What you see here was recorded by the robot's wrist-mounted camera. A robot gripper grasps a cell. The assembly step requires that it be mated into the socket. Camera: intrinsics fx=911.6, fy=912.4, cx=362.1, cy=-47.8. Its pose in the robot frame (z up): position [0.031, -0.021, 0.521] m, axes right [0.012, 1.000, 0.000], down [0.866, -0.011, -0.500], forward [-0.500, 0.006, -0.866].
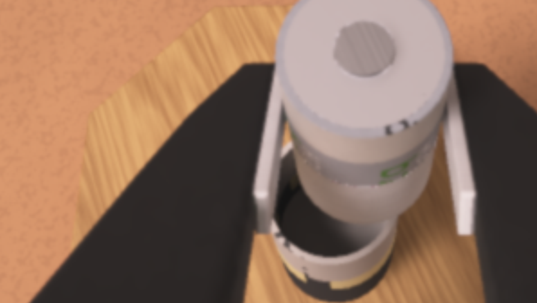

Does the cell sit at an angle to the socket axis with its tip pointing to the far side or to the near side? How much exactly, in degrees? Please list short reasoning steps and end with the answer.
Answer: If it were straight, the cell would be seen about 17° from end-on
It's seen about 17° from end-on
Its rear end leans 17 - 17 = 0°
Final answer: 0°
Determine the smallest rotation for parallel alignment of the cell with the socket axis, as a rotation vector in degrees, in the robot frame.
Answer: [0, 0, 0]
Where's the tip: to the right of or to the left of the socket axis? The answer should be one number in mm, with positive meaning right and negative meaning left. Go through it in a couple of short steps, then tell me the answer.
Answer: Tip at [363, 156], socket at [331, 193]
Gap along the axis ≈ 25.8 mm
Pushed straight in, it lands at [363, 192]
Its miss has a component of 32.2 px right
Scale that way ≈ 4.6 px/mm
Offset = 32.2 / 4.6 = 7.0 mm
Final answer: +7.0
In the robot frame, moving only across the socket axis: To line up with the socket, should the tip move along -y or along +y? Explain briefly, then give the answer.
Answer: Move right ≈ -7.0 mm, along [-0.05, 1.00, 0.00]
Move to the far side ≈ 0.4 mm, along [-1.00, -0.05, 0.00]
y: -7.0 × 1.0 + 0.4 × -0.05 = -7.0 mm
Final answer: -y
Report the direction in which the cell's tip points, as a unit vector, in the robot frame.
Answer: [0.00, 0.00, -1.00]
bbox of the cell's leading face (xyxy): [296, 92, 431, 224]
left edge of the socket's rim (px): [268, 196]
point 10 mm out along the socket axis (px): [330, 180]
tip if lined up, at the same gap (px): [327, 156]
